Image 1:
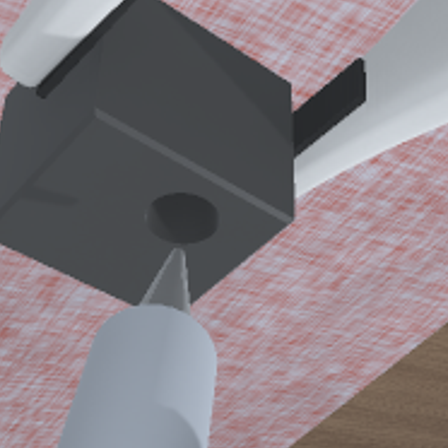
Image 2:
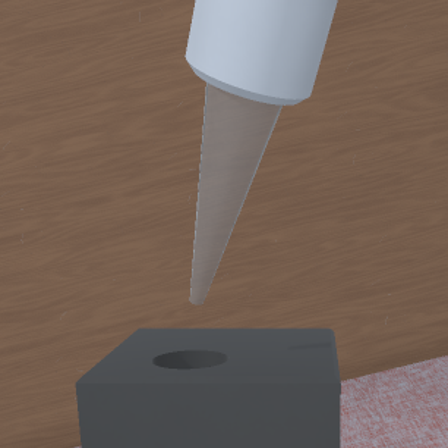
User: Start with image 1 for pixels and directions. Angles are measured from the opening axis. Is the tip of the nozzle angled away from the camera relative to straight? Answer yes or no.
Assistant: yes
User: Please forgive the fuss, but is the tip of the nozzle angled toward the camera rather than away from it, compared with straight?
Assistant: No
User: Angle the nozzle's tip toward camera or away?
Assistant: toward
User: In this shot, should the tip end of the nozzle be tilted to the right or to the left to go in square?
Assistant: It should be tilted to the left.
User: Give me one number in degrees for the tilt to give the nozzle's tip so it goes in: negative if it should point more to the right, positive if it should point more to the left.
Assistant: +4°
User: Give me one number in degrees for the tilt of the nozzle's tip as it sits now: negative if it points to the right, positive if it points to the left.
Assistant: -4°
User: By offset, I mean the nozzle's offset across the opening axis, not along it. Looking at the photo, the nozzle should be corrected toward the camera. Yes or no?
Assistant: No
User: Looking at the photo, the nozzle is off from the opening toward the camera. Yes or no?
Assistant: Yes
